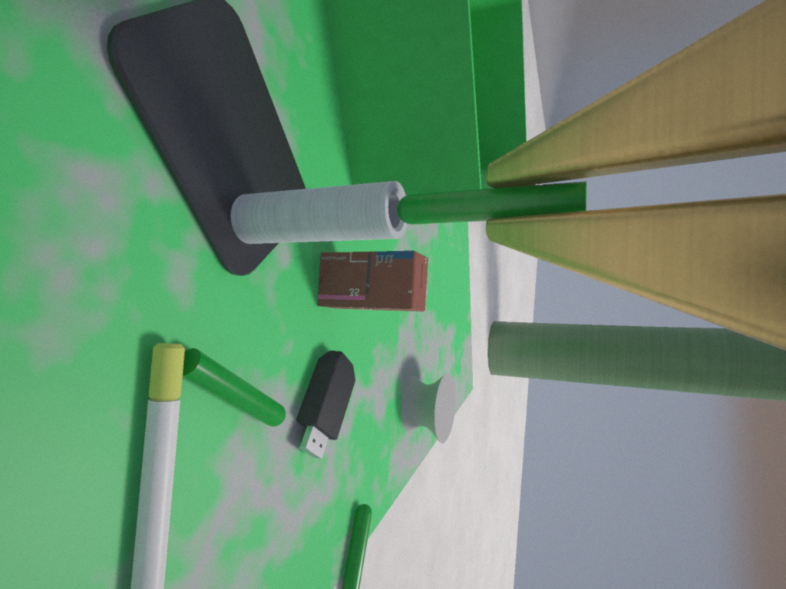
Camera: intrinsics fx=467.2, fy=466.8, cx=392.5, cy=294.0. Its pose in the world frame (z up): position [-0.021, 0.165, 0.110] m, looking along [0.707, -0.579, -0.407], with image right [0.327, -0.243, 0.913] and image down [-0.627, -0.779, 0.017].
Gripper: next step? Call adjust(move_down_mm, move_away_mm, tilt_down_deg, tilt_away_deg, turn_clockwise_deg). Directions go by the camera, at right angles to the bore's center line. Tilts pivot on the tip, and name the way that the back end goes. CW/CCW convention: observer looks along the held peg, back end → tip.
adjust(-0.1, -0.4, 0, 0, 0)
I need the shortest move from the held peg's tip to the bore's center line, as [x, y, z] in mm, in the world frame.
[-0.3, 0.3, 0.0]
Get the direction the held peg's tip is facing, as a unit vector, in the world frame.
[0.00, 0.00, -1.00]
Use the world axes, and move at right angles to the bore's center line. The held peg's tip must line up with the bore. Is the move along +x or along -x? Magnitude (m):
0.000 m
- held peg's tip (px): (398, 210)
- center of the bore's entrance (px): (397, 210)
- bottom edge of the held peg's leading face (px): (398, 217)
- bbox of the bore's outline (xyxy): [389, 191, 404, 228]
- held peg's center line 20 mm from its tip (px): (467, 206)
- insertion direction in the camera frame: [-0.91, -0.02, 0.41]
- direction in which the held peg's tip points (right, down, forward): [-0.91, -0.02, 0.41]
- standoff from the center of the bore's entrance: 0.000 m
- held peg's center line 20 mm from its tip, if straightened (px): (467, 206)
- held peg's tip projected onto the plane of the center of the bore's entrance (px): (397, 210)
